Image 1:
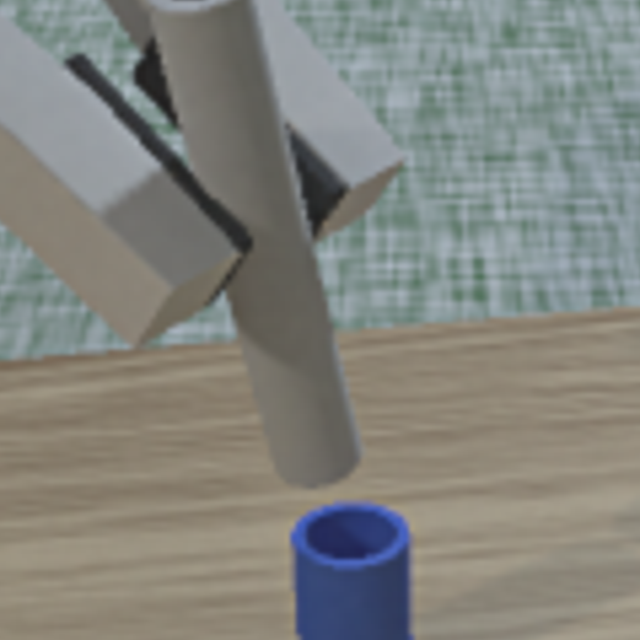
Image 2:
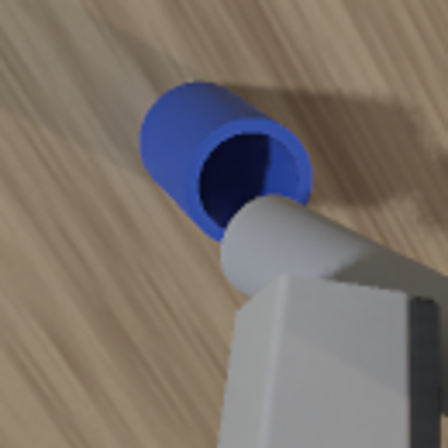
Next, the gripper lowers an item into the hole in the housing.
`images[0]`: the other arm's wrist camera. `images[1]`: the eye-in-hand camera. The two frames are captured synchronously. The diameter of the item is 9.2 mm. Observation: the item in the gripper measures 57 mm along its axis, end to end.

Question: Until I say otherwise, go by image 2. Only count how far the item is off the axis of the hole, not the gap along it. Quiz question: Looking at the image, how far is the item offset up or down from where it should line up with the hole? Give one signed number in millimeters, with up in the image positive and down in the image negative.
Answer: -3.6 mm
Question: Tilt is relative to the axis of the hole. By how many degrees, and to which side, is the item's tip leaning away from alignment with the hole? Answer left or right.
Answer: 14.7 degrees, left
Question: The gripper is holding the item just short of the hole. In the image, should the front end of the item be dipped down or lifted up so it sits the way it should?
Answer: down
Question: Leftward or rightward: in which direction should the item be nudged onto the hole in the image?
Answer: Rightward
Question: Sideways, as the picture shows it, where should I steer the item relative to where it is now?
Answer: Further right
